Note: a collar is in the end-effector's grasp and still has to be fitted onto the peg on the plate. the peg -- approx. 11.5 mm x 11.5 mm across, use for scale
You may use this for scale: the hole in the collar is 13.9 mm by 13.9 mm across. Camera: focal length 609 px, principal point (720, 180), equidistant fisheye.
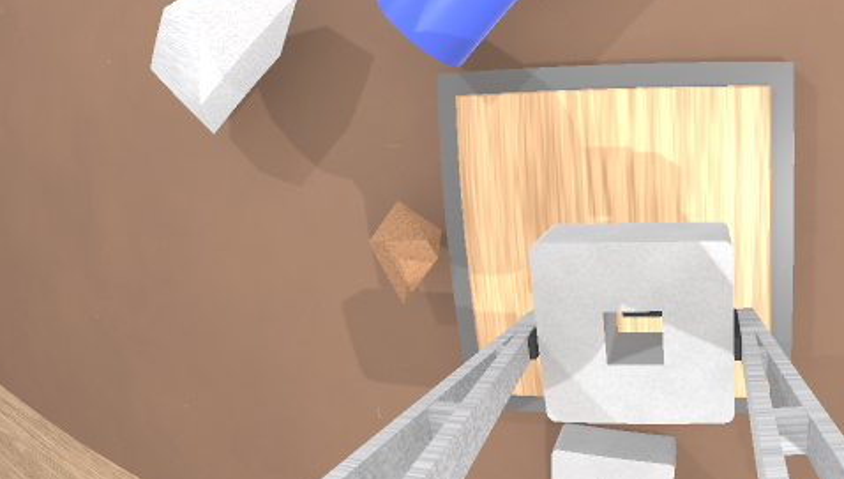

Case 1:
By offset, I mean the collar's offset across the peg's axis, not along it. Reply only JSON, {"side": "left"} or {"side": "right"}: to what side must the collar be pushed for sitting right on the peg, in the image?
{"side": "left"}

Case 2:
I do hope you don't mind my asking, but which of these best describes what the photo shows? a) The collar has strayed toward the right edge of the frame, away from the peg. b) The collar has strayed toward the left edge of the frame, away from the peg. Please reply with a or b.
a
